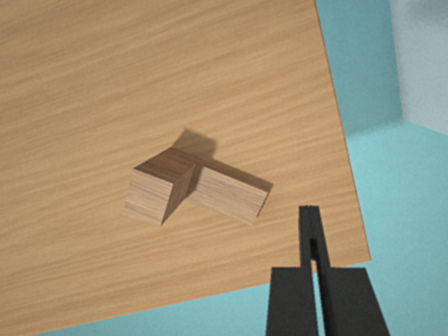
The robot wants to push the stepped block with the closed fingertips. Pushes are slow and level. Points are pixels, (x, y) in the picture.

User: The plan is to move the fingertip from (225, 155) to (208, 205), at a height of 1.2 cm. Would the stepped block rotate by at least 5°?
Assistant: Yes.
